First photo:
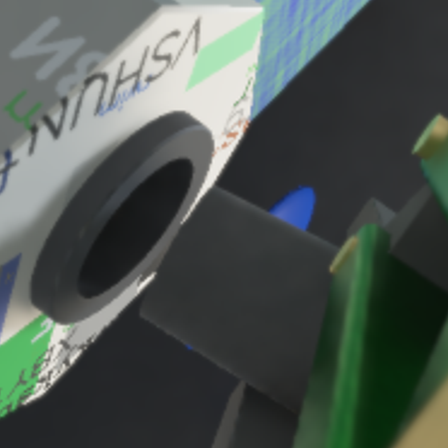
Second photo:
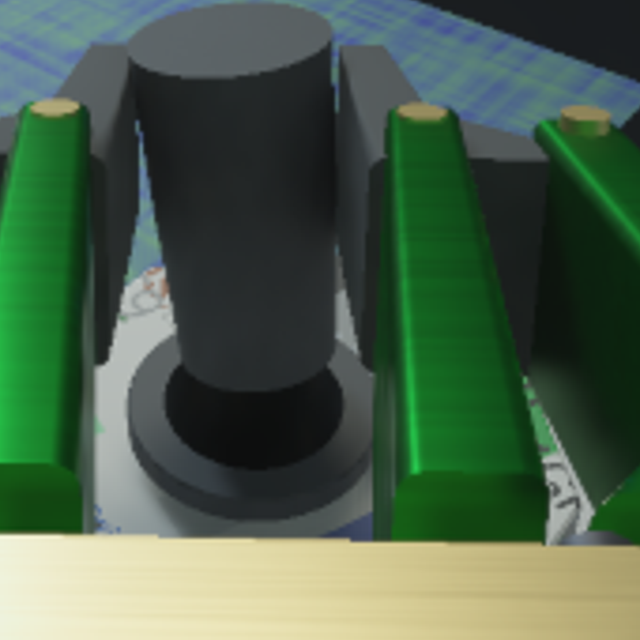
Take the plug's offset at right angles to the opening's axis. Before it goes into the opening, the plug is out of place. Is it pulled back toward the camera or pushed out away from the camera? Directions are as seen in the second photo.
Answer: Pushed out

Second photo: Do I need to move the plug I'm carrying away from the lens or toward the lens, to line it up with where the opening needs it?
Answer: I need to move it toward the lens.

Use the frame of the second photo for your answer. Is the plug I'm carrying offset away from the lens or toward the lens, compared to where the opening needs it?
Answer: It's offset away from the lens.

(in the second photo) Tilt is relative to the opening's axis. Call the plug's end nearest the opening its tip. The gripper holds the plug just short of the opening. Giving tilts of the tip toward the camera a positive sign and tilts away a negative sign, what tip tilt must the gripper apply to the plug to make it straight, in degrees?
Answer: -10.1°

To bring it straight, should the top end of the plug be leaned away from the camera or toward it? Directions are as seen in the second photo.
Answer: Lean it 10.1 degrees toward the camera.

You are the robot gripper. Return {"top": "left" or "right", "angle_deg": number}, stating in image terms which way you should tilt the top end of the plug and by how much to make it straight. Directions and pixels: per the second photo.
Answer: {"top": "right", "angle_deg": 5.8}
